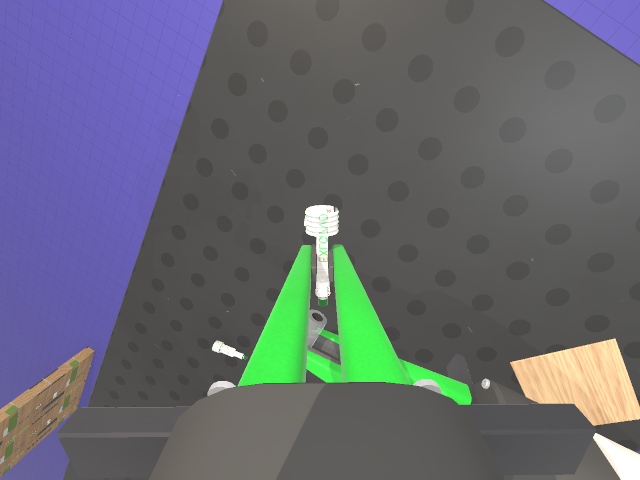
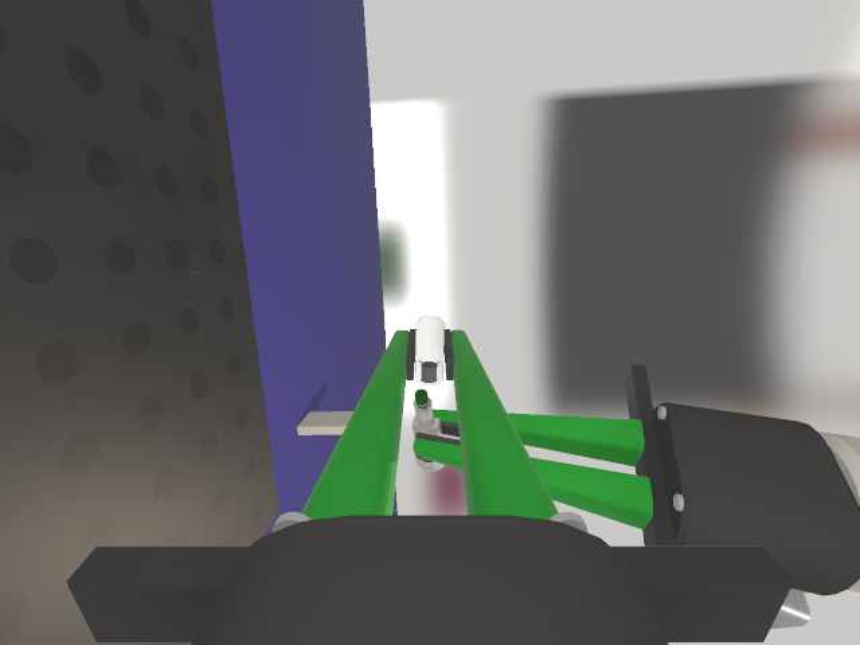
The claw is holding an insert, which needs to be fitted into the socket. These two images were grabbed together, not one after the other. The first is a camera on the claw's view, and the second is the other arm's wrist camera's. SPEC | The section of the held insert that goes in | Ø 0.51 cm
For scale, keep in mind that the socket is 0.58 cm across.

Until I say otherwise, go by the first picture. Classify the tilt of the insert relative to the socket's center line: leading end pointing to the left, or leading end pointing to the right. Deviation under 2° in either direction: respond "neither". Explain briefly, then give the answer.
Leading end at (323, 303)
30 mm back along its center line: (322, 249)
If it were straight, that would be at (351, 255)
The difference has a component of 28.2 px to the left
At about 2.15 px/mm, that's 28.2 / 2.15 = 13.1 mm
Its rear end leans asin(13.1 / 30) = 26° that way, so its leading end points to the right
Answer: Right
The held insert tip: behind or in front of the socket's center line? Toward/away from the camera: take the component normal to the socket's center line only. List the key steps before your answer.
The first picture: leading end at (323, 303), socket at (317, 317)
The second picture: leading end at (420, 393), socket at (428, 379)
Let g be the gap along the axis, d the offset away from the first picture's camera, and s the offset to the right in the first picture
s ≈ -1.1 mm
In the first picture it looks 7.0 mm out along the axis: 0.83 g + 0.55 d = 7.0
In the second picture it looks -2.9 mm across the axis (right is positive): -1.0 d + 0.05 s = -2.9
Solving: g = 6.5 mm, d = 2.8 mm
Answer: Behind
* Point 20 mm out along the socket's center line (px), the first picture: (336, 286)
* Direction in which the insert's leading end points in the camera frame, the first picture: [0.01, 0.93, 0.38]
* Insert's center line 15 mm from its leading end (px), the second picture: (424, 416)
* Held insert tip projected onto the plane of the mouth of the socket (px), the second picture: (421, 378)
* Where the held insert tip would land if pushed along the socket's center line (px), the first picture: (317, 313)
